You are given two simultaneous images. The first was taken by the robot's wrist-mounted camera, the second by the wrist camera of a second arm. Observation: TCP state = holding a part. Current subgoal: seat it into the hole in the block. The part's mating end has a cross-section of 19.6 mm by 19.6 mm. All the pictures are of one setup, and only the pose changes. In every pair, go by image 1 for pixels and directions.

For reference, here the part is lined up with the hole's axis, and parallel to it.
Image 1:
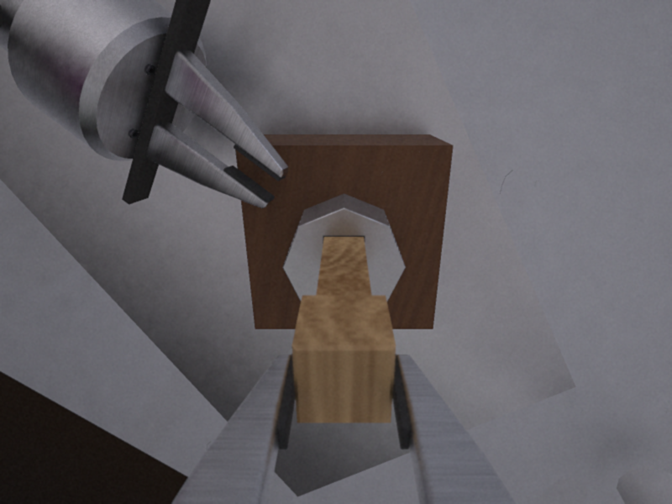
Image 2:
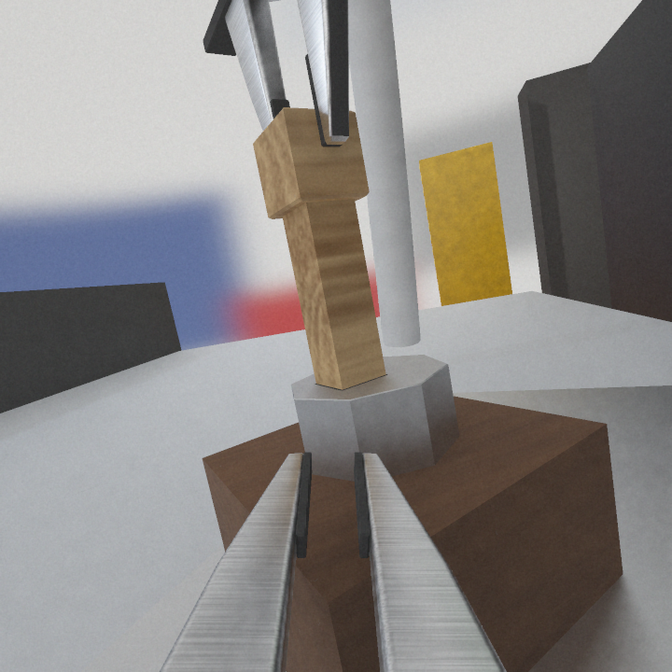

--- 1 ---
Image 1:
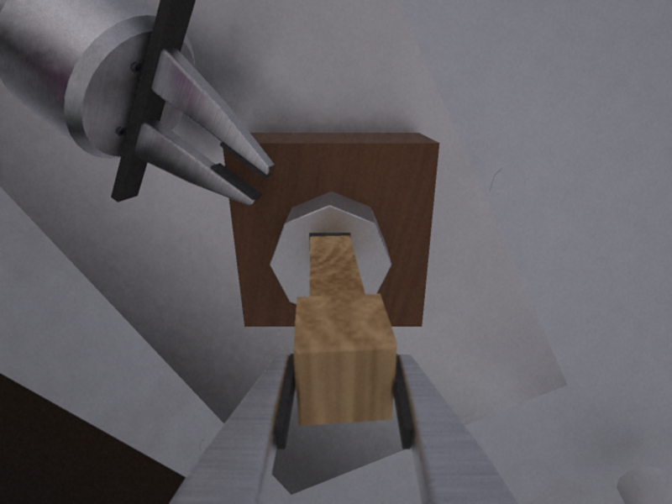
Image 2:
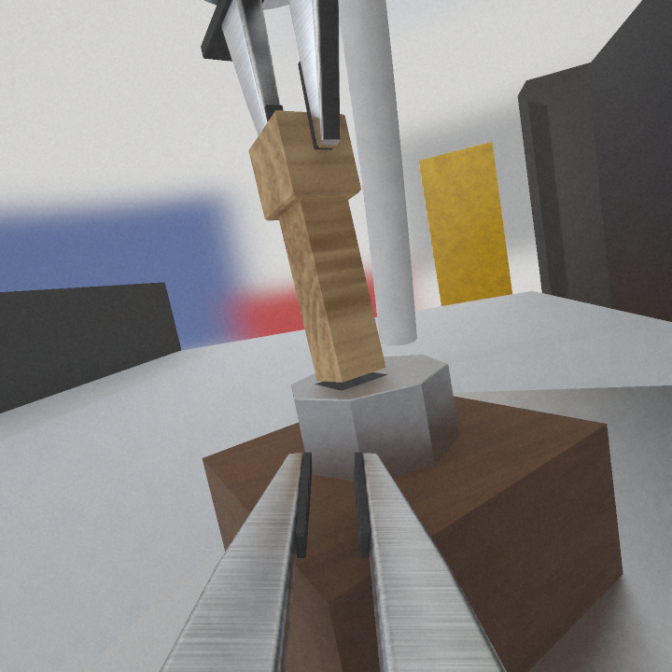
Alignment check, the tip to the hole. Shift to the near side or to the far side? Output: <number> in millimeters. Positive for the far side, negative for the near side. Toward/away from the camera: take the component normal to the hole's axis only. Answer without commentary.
-0.5
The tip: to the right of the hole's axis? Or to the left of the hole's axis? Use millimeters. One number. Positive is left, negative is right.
-0.1
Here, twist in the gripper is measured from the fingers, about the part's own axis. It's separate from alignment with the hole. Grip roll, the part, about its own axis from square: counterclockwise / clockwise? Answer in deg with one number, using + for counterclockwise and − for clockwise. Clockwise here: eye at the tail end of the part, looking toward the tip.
0
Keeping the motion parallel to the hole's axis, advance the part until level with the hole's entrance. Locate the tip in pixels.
(330, 252)

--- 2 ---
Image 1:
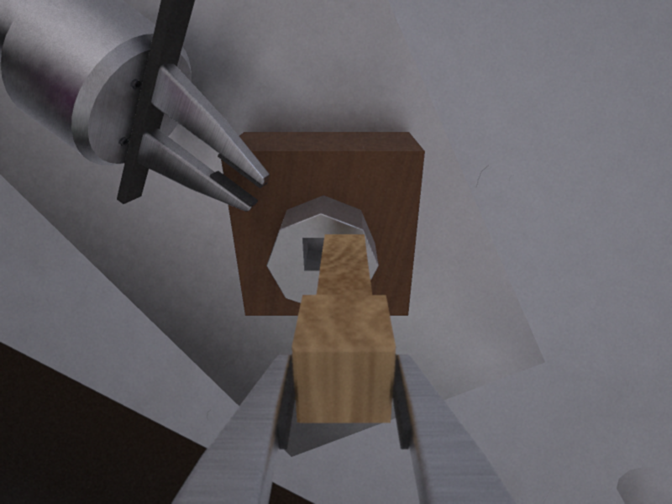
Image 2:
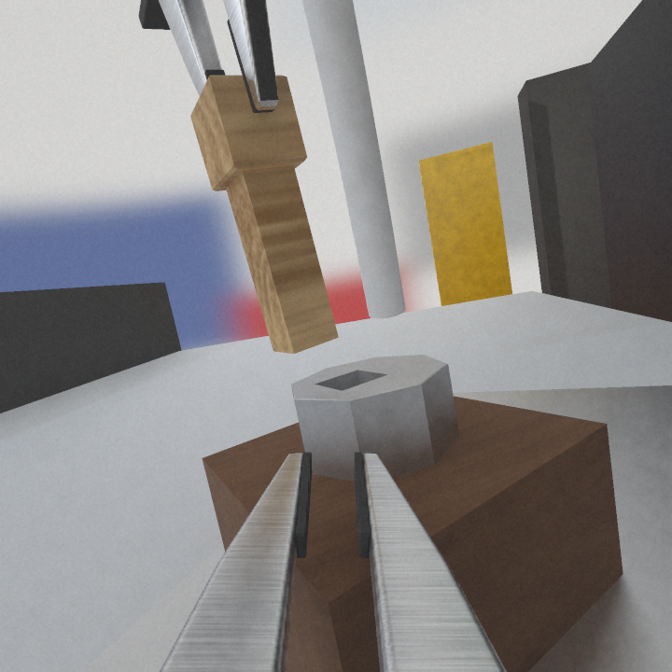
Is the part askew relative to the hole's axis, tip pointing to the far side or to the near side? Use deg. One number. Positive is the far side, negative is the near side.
+4
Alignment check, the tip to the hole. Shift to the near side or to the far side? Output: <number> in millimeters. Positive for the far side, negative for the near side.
+10.5
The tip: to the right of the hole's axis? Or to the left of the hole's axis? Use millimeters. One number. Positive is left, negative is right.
-11.9
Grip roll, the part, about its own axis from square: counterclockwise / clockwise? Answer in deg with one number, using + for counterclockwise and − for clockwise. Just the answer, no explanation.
0
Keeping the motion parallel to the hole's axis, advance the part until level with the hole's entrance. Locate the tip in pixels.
(344, 238)

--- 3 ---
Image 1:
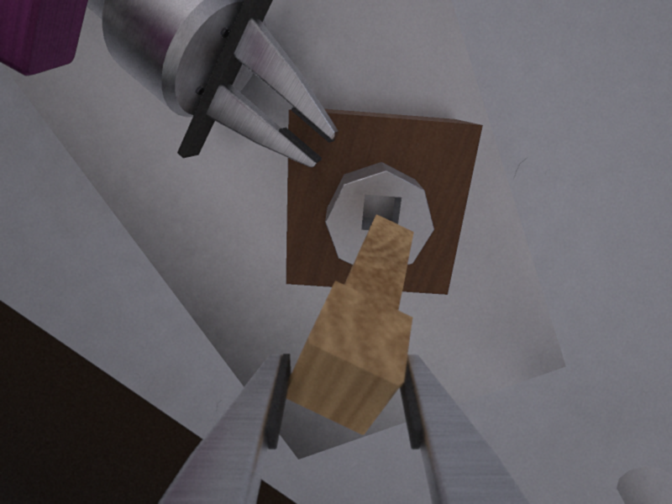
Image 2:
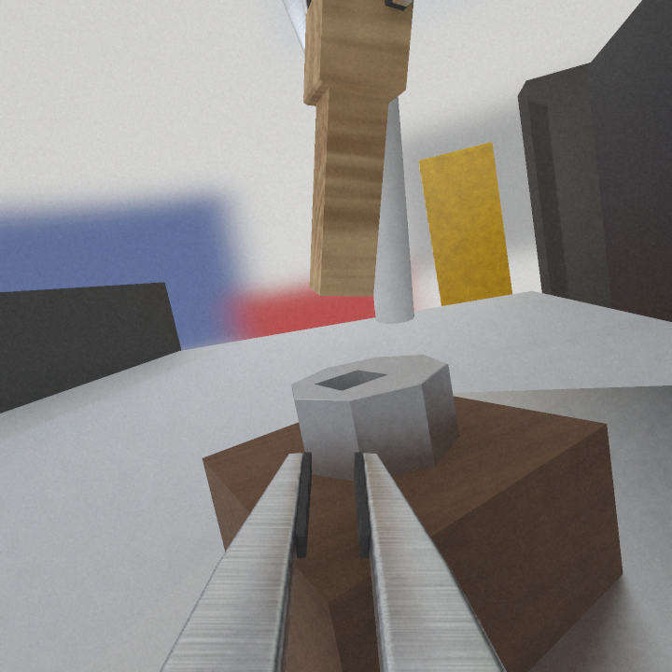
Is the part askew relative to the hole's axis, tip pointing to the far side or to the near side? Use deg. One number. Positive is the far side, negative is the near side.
-2
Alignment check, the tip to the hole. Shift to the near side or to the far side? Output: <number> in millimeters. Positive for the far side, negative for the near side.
-2.5
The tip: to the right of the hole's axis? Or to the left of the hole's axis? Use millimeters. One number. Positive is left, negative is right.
+1.1
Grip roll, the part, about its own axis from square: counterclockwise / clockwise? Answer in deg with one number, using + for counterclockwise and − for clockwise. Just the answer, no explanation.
-21
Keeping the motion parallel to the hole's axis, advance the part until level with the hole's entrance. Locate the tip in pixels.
(380, 218)
